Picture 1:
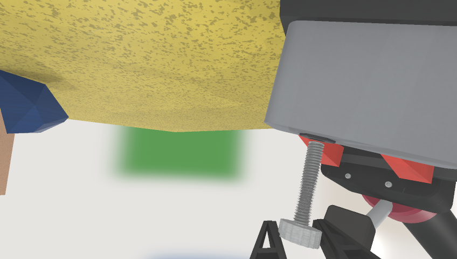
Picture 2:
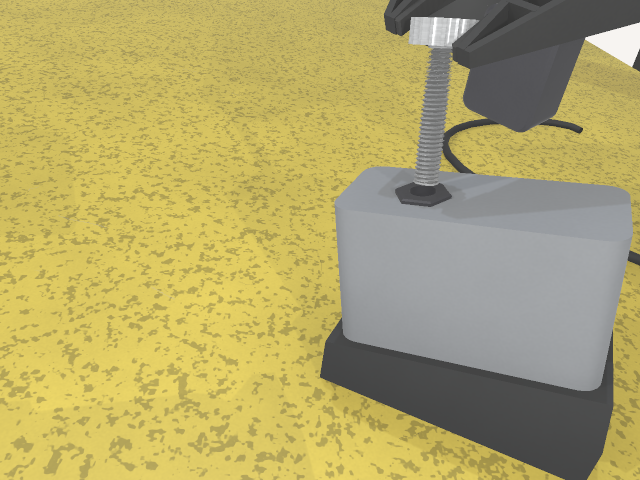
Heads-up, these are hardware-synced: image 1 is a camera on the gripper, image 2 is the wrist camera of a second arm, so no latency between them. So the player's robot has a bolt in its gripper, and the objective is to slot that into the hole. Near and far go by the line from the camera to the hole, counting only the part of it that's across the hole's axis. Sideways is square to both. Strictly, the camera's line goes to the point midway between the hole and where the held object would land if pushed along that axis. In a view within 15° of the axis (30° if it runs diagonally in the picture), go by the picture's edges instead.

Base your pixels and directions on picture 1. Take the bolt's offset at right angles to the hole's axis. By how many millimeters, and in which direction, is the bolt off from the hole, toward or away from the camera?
1.5 mm toward the camera
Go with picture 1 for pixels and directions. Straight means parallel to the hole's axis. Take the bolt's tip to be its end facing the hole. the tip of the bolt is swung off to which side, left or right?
left
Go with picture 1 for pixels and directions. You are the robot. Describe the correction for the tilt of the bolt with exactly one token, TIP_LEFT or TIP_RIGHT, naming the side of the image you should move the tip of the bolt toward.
TIP_RIGHT
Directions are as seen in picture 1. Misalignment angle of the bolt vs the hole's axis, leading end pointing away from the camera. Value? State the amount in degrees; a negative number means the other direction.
9.9
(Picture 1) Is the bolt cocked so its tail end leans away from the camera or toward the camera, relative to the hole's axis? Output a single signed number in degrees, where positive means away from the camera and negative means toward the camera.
-9.9
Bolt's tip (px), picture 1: x=316, y=143
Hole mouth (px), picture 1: x=316, y=139
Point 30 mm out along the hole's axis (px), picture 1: x=297, y=214
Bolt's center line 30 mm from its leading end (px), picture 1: x=300, y=223
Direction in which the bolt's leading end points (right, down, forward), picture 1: [0.26, -0.94, 0.20]
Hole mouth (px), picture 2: x=422, y=190
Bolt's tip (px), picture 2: x=425, y=182
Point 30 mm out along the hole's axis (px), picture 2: x=424, y=58
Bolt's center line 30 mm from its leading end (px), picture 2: x=441, y=47
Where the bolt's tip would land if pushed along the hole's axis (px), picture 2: x=425, y=188
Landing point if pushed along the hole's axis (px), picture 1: x=317, y=139
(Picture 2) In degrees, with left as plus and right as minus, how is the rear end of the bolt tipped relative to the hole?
-5.5°
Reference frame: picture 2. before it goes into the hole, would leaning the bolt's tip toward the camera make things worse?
yes
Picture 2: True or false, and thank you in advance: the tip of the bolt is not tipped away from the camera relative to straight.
True
